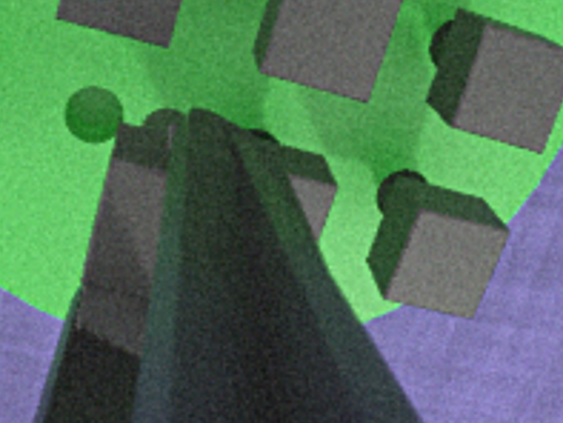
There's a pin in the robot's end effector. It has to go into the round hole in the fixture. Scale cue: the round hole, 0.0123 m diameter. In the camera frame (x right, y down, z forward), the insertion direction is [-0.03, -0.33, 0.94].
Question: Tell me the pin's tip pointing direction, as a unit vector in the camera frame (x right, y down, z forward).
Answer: [-0.03, -0.33, 0.94]
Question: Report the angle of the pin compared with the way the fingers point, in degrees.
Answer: 0 degrees
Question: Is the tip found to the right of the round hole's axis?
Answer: Yes
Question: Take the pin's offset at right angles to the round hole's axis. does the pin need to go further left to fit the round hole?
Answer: yes
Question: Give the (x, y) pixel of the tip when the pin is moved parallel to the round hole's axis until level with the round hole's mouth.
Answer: [167, 104]
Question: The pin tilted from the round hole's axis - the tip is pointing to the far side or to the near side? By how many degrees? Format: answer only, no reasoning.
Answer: 0 degrees
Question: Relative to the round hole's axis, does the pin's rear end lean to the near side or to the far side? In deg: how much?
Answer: 0 degrees
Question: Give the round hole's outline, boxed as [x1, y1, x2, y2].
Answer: [64, 86, 123, 143]
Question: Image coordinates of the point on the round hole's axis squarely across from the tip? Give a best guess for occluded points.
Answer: [85, 144]
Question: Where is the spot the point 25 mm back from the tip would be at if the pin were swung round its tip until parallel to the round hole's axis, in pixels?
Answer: [165, 182]
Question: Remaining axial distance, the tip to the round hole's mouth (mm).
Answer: 18 mm
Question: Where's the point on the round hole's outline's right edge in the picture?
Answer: [123, 120]
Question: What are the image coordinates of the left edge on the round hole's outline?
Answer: [64, 110]
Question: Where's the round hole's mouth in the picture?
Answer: [94, 115]
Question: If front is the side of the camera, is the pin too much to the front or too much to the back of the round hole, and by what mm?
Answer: Too much to the front, 5 mm.
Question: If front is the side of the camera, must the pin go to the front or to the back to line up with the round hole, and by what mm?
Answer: To the back, 5 mm.
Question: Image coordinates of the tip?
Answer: [166, 132]
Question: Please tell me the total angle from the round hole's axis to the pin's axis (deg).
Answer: 0 degrees
